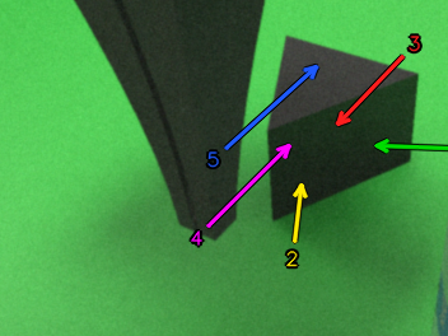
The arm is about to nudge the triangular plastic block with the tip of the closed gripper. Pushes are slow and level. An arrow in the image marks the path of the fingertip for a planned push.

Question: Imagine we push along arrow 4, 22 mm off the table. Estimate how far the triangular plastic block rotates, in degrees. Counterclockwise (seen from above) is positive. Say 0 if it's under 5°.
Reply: 0
